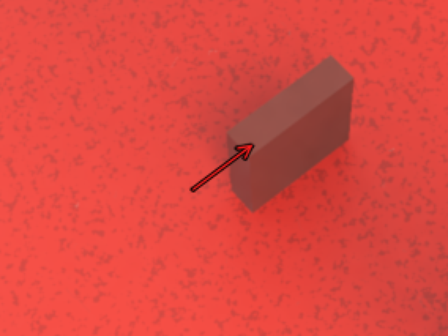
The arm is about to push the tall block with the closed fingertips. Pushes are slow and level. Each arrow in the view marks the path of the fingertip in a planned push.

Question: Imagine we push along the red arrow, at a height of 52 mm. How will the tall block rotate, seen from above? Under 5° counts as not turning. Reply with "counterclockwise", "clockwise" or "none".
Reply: none
